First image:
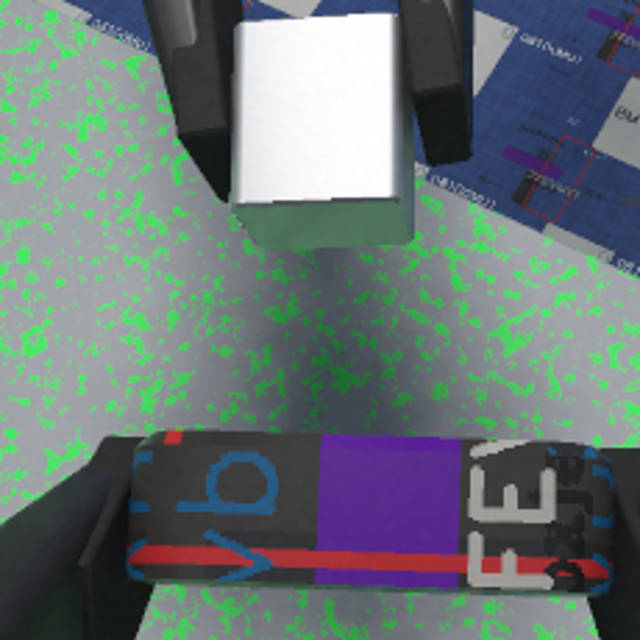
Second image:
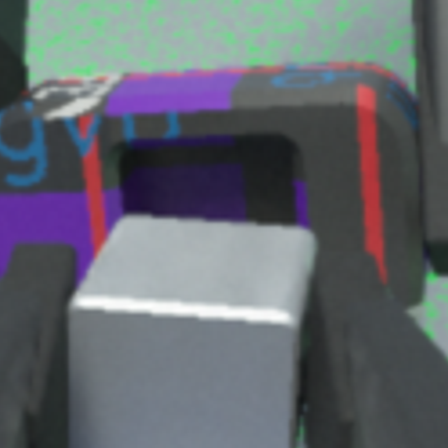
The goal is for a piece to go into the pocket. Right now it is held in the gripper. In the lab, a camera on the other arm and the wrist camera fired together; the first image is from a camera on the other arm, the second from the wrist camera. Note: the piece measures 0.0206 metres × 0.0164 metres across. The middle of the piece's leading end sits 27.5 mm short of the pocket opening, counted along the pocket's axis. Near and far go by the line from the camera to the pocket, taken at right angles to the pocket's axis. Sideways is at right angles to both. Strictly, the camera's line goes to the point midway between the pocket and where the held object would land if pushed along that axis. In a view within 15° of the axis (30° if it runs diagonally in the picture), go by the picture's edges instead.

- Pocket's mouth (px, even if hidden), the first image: [360, 451]
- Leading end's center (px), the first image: [325, 227]
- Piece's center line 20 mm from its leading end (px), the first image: [326, 75]
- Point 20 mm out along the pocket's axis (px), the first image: [367, 287]
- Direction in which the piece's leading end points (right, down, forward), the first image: [0.01, 0.98, -0.19]
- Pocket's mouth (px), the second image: [207, 217]
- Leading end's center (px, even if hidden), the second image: [213, 297]
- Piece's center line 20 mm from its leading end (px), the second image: [185, 377]
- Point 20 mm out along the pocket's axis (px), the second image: [175, 271]
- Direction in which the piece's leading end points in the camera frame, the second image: [0.13, -0.28, 0.95]
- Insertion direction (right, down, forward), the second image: [0.17, -0.26, 0.95]
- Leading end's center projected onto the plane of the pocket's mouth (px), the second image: [251, 219]
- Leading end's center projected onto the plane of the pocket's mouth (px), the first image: [316, 450]

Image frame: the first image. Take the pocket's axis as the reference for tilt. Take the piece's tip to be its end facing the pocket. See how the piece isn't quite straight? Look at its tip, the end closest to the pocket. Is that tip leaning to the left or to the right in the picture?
Right

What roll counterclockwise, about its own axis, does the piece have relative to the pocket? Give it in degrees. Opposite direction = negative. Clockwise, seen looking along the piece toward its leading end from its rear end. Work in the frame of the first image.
-7

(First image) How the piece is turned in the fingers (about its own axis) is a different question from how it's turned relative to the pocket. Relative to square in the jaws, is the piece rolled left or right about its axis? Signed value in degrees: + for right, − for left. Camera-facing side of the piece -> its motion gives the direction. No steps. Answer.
0

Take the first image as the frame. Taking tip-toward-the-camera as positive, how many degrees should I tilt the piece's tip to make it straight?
-2 degrees

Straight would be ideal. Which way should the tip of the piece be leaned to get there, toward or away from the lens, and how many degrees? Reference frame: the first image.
Away from the lens, 2°

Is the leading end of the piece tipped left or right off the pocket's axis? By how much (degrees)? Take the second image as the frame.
Left, 3 deg

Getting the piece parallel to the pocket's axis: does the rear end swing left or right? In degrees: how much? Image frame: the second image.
Left, 3 deg
